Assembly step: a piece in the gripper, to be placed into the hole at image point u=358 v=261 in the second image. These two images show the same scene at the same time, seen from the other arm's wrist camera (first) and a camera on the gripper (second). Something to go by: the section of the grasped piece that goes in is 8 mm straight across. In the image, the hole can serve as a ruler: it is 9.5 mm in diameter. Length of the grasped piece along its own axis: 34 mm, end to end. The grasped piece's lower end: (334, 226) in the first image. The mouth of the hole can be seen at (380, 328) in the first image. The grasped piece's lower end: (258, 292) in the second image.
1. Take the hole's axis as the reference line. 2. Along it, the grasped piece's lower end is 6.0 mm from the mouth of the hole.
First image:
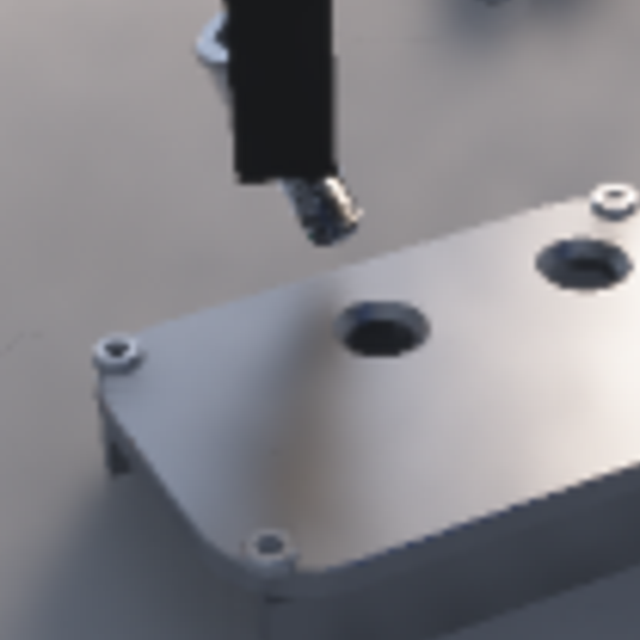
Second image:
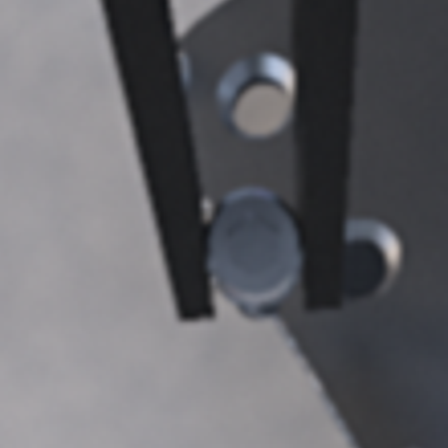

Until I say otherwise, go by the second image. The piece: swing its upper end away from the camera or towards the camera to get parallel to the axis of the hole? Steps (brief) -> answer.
If it were straight, the piece would be seen about 30° from end-on
It's seen about 9° from end-on
Its upper end leans 30 - 9 = 21° towards the camera, so its tip points away from the camera
=> away
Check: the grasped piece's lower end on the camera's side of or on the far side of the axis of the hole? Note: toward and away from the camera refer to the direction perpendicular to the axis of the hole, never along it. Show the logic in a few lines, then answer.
The second image: tip at (258, 292), hole at (358, 261)
The first image: tip at (334, 226), hole at (380, 328)
Let g be the gap along the axis, d the offset away from the second image's camera, and s the offset to the right in the second image
s ≈ -16.2 mm
In the second image it looks -0.6 mm out along the axis: 0.5 g + 0.87 d + 0.07 s = -0.6
In the first image it looks 13.6 mm out along the axis: 0.82 g + 0.13 d - 0.56 s = 13.6
Solving: g = 6.0 mm, d = -2.8 mm
=> camera's side
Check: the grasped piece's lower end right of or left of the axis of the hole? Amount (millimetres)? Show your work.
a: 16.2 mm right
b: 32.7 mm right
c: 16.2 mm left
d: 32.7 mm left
Tip at (258, 292), hole at (358, 261)
Gap along the axis ≈ 6.0 mm
Pushed straight in, it lands at (265, 312)
Its miss has a component of 103.1 px left
Scale that way ≈ 6.37 px/mm
Offset = 103.1 / 6.37 = 16.2 mm
=> c
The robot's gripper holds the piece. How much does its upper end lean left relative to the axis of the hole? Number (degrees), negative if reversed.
-4
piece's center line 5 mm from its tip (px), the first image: (321, 200)
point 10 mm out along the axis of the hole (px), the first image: (381, 264)
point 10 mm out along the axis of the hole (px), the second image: (351, 223)
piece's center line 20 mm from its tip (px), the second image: (255, 267)
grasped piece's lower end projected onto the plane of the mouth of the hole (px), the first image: (334, 264)
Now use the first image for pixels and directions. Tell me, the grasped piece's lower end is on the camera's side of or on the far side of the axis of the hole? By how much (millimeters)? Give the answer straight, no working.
15.2 mm to the far side
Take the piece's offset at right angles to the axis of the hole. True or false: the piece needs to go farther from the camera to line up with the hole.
False
